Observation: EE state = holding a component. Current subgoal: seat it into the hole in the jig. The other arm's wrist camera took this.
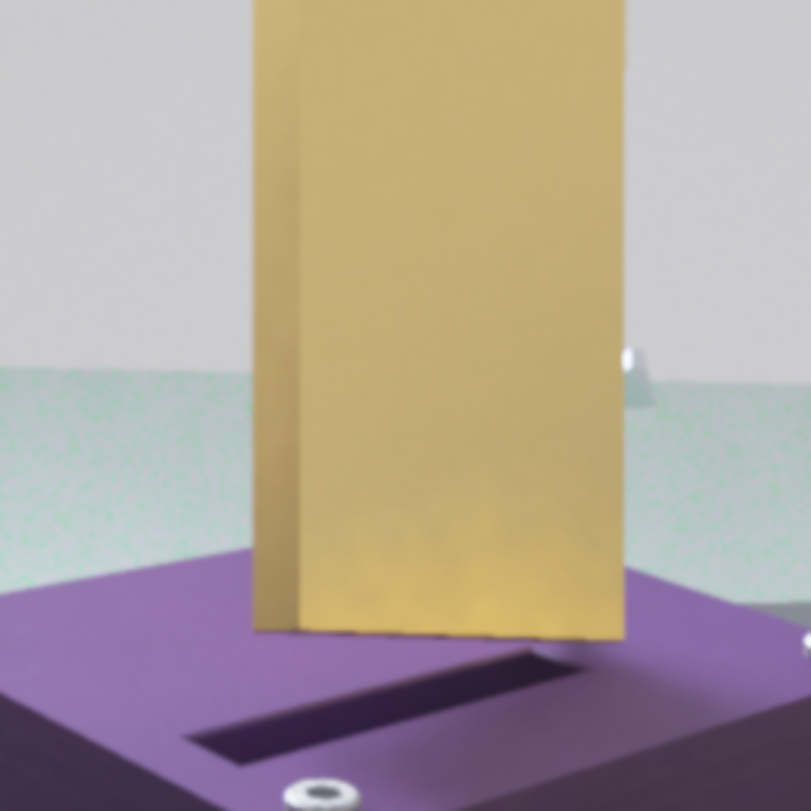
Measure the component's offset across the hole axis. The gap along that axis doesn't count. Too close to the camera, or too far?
Too far.
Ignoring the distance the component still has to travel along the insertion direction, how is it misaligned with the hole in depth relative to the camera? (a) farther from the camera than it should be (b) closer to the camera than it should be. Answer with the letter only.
a
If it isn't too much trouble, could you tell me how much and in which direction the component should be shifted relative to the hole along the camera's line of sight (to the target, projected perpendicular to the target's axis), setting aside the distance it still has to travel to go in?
4.0 mm toward the camera
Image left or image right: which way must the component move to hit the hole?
Image left
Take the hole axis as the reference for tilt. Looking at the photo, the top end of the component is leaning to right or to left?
left
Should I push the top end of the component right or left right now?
Right
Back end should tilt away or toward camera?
toward
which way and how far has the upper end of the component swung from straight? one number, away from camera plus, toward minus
+20°
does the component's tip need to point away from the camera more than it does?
yes
